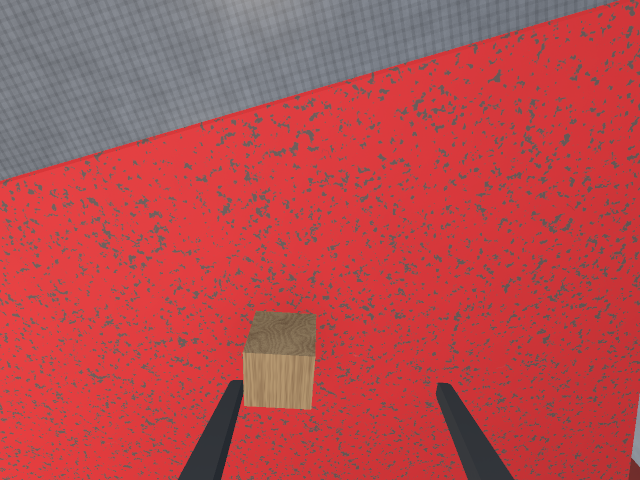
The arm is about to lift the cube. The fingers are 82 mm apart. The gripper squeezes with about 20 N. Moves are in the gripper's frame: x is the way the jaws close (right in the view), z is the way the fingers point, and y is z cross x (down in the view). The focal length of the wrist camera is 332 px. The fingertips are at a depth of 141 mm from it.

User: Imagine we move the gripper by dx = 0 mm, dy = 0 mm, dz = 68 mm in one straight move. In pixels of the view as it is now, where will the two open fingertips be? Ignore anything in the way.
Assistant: [267, 298] and [401, 300]

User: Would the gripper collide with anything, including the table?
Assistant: No
